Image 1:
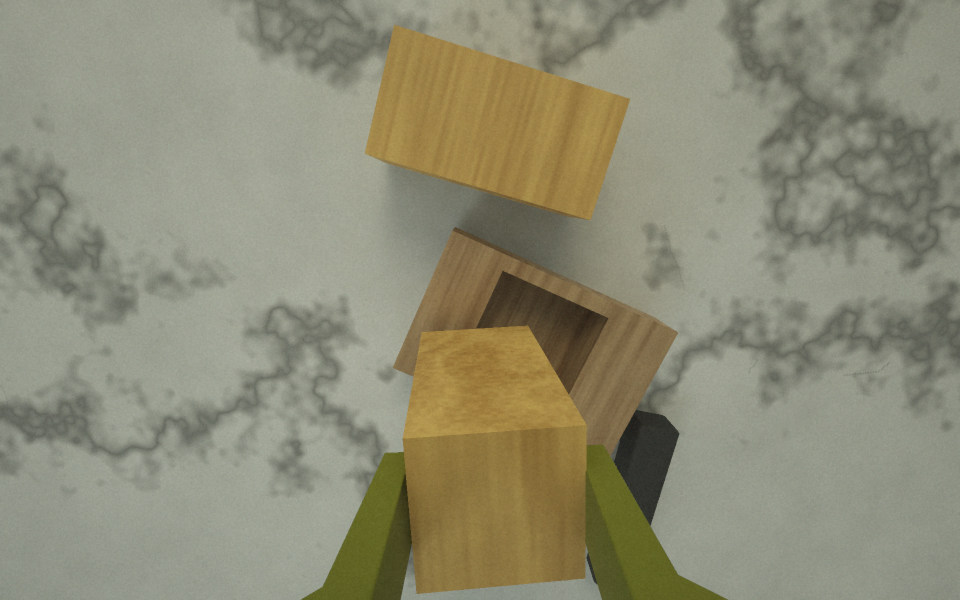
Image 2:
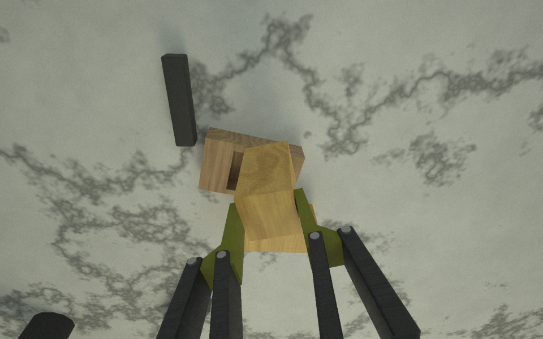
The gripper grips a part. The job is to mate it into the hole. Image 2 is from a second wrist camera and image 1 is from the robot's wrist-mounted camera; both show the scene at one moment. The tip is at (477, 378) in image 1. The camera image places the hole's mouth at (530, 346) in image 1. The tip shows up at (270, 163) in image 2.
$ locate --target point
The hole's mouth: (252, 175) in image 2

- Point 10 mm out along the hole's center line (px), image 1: (534, 355)
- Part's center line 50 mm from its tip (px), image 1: (490, 460)
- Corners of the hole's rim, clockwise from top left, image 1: (502, 270), (608, 318), (557, 417), (454, 374)
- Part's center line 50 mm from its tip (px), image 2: (269, 198)
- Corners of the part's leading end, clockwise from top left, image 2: (245, 148), (287, 140), (295, 176), (255, 183)
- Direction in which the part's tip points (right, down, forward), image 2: [0.02, -0.51, 0.86]
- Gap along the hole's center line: 2.8 mm
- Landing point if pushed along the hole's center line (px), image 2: (270, 161)
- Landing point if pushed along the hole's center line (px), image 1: (477, 375)
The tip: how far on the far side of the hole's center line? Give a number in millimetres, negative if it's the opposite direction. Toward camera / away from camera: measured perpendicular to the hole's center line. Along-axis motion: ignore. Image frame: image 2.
-13.4
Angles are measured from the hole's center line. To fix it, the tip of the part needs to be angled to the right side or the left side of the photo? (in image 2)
It needs to be angled to the left side.
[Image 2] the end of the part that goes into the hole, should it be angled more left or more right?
left
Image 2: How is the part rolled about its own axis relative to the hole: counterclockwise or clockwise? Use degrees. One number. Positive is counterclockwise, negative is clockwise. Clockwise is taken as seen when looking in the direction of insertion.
27
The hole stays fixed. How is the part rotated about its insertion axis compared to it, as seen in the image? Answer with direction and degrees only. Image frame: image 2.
counterclockwise 27 degrees
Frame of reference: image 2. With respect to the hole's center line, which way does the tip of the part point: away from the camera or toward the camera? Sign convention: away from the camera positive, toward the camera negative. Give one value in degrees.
1
